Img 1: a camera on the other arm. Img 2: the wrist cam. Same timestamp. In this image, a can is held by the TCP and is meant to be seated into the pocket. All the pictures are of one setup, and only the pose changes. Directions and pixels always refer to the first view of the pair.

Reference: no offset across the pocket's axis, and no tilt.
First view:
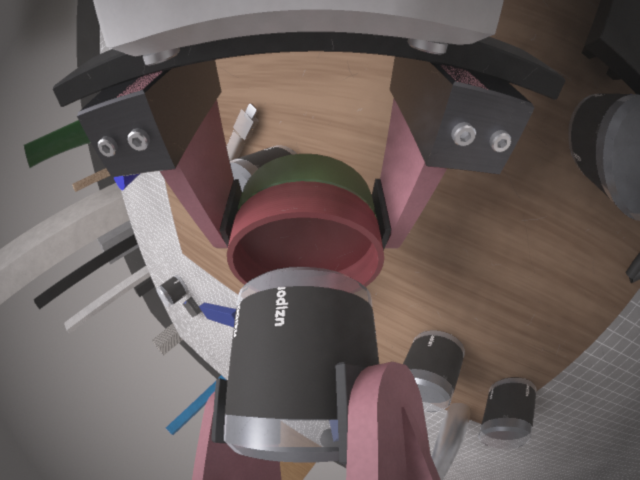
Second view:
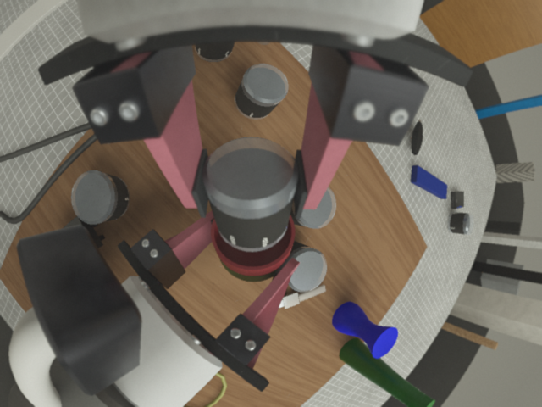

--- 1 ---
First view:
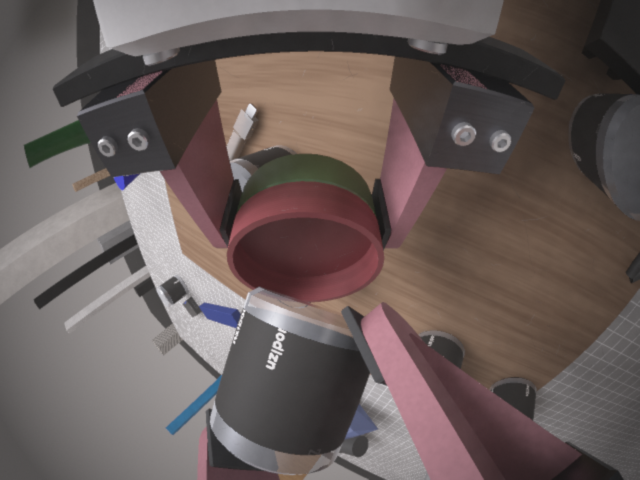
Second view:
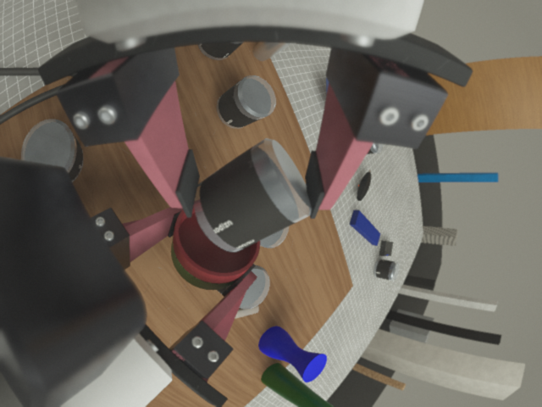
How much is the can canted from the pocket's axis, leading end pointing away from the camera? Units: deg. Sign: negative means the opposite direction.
-26

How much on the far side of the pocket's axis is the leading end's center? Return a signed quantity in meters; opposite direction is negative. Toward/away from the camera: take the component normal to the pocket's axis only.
-0.0028
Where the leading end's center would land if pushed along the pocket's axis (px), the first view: (317, 262)

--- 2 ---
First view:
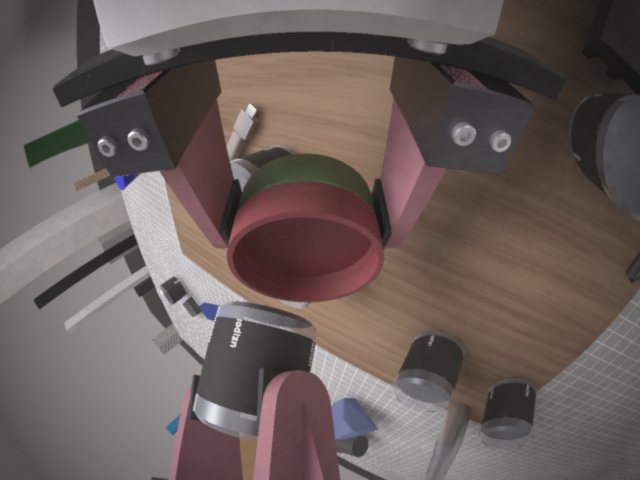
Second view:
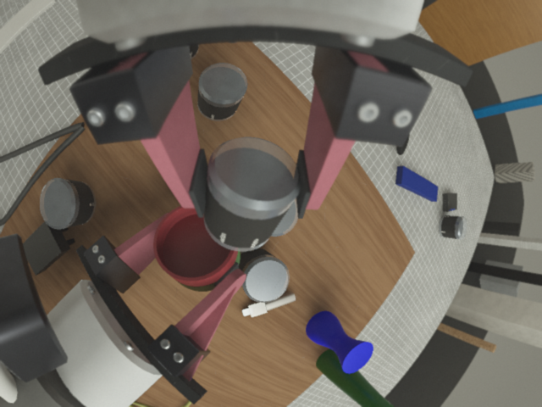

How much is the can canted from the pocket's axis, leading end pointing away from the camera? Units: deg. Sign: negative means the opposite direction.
-10

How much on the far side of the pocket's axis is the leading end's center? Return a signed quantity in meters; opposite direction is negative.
0.0219
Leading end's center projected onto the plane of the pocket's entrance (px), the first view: (269, 300)

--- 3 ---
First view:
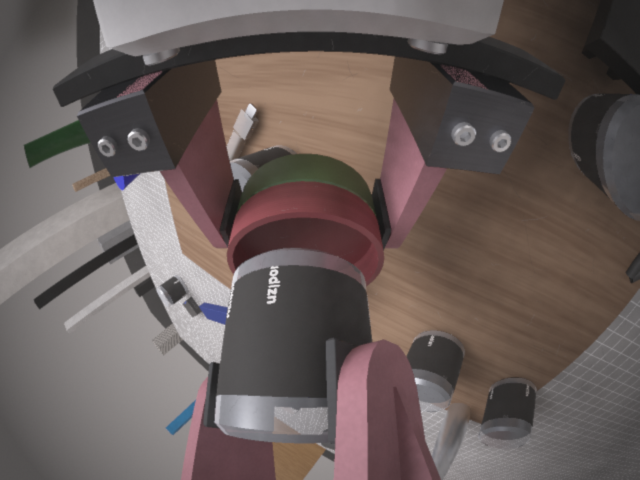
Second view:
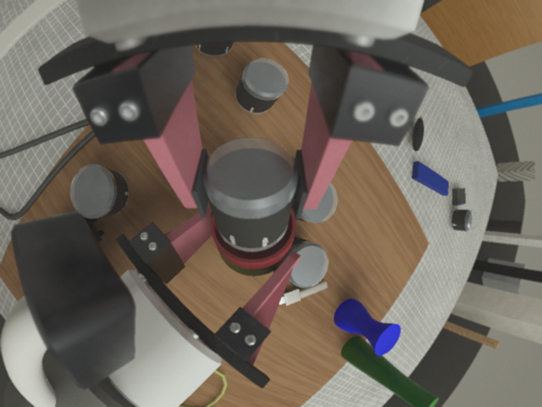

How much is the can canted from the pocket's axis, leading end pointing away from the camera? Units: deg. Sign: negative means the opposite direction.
0

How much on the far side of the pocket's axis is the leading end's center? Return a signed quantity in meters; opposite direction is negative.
-0.0019
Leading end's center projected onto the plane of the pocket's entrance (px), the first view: (299, 264)

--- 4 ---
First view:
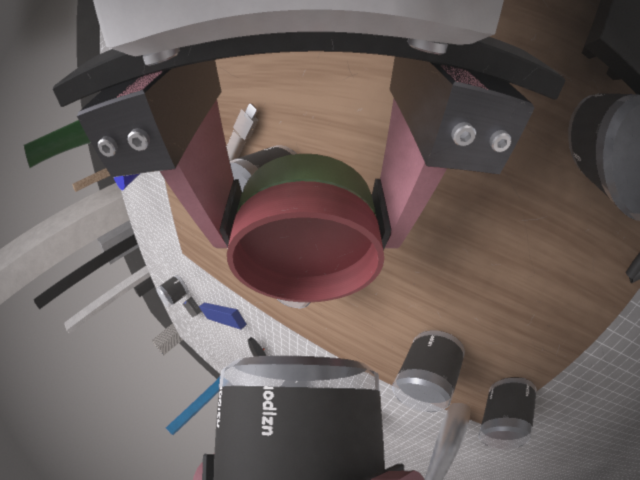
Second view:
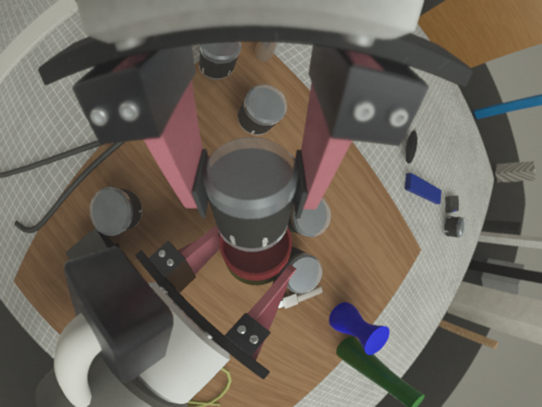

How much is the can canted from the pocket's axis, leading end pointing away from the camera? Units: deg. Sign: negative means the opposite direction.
0

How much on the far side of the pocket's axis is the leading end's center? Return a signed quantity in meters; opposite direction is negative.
-0.0024
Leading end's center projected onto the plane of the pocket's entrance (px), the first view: (301, 263)

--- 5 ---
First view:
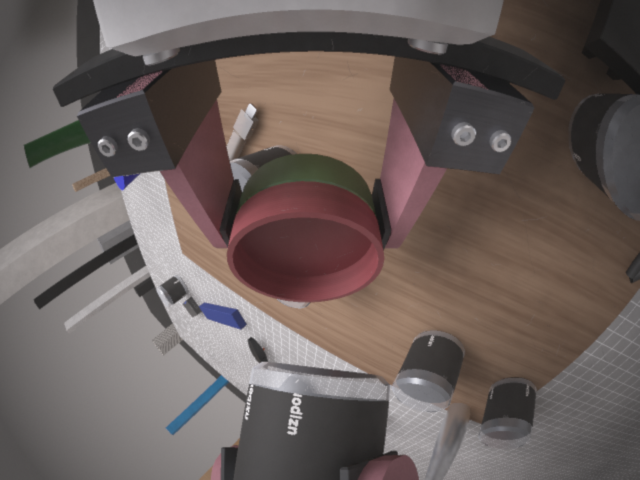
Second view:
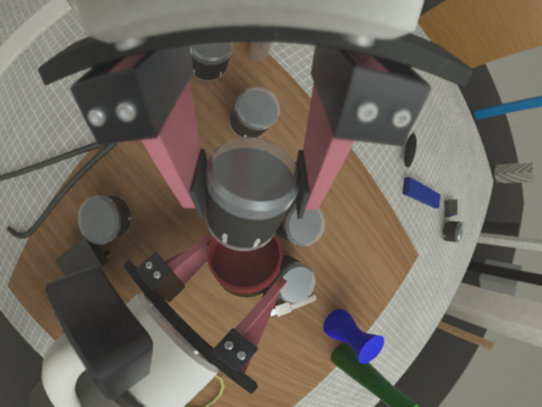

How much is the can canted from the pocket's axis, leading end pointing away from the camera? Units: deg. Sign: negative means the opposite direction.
-7

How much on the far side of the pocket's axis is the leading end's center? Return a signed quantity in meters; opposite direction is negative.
0.0049
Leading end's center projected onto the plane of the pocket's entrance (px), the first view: (319, 277)
